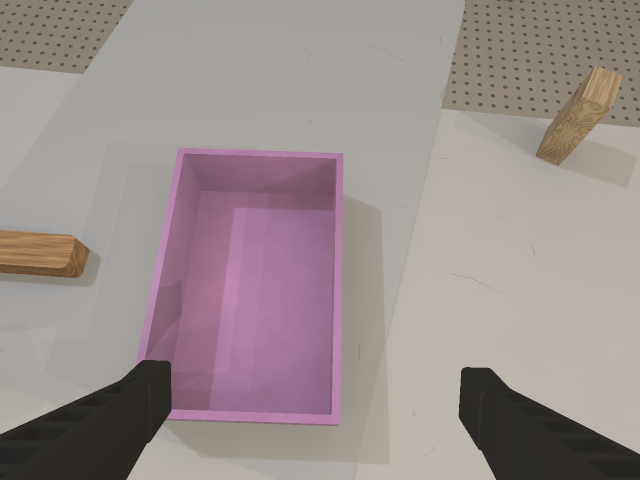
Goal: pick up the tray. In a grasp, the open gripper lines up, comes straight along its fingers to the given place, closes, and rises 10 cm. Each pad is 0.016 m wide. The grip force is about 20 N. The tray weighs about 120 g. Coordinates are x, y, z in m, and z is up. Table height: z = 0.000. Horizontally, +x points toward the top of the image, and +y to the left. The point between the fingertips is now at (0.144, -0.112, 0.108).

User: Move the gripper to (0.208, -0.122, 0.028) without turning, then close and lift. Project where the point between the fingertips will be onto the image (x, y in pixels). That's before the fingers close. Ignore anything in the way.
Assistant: (333, 283)

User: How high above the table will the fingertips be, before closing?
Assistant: 0.028 m

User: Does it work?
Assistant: Yes

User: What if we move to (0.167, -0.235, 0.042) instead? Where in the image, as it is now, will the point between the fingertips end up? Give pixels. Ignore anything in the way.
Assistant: (562, 354)

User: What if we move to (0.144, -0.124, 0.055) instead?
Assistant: (340, 401)

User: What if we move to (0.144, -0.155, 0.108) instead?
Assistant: (442, 390)

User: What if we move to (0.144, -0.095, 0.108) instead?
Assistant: (264, 390)
